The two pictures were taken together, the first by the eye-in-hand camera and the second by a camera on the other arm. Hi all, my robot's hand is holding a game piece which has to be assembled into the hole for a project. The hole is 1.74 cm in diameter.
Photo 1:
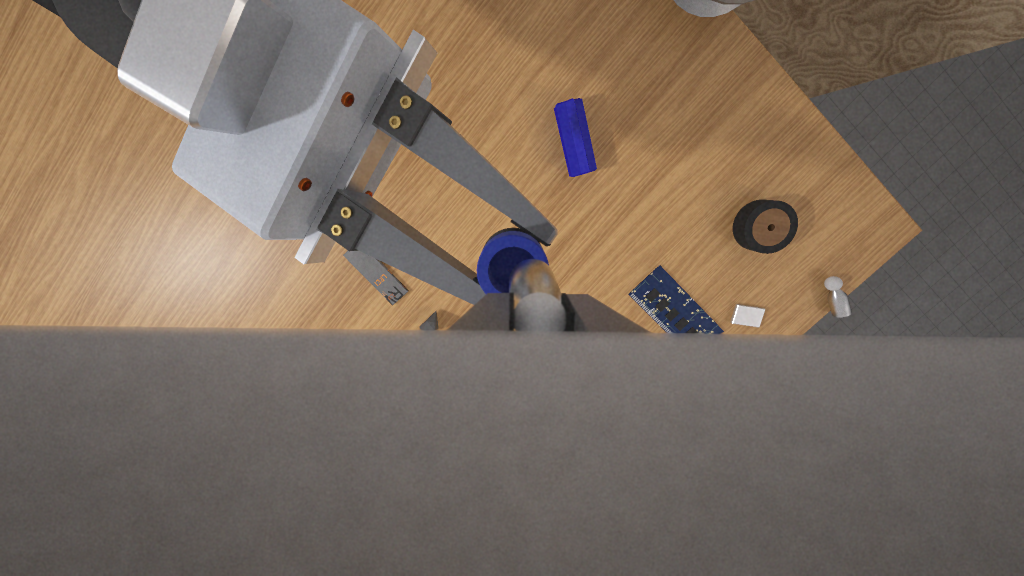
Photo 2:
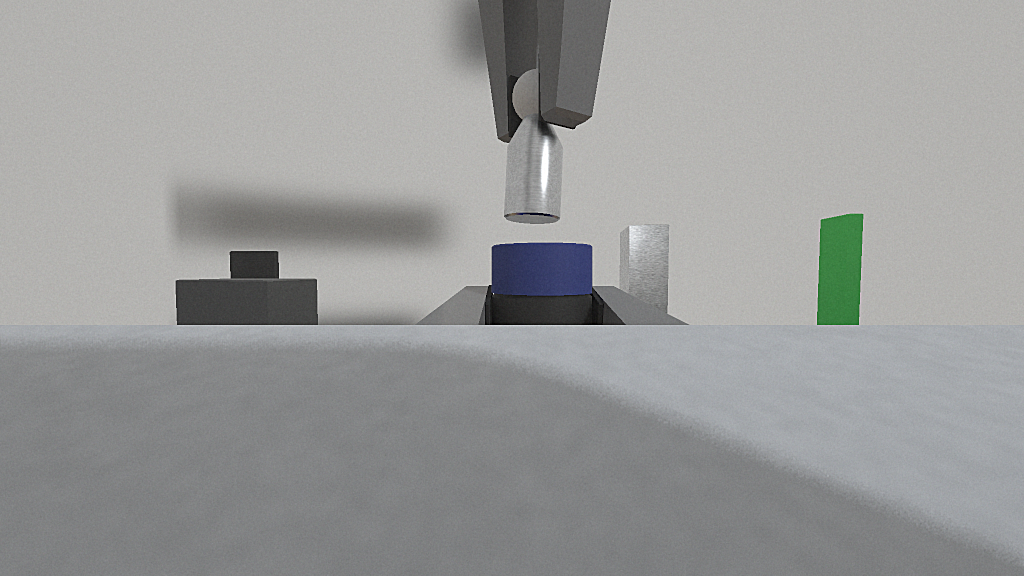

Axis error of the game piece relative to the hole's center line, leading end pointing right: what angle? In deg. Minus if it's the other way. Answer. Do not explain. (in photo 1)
-1

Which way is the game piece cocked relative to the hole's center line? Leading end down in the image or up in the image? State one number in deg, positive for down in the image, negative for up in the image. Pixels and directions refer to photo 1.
-4

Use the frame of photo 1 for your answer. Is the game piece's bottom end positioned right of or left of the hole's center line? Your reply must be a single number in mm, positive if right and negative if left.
+6.2

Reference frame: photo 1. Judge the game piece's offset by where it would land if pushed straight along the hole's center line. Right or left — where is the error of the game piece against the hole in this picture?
Right

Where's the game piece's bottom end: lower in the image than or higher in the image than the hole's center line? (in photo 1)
Lower
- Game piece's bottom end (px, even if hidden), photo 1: (531, 280)
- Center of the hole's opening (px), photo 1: (513, 271)
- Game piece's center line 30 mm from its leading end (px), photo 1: (538, 315)
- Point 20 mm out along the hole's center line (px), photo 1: (513, 286)
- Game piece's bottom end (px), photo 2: (531, 219)
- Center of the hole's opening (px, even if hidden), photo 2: (541, 245)
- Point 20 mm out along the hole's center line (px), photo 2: (541, 166)
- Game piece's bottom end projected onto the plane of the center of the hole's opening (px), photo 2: (531, 247)
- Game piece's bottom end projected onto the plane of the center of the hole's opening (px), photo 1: (530, 275)

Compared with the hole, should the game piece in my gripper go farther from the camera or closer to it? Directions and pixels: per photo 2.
It should go closer to the camera.

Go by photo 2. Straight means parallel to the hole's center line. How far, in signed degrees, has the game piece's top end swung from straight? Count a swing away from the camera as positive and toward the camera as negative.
+3°
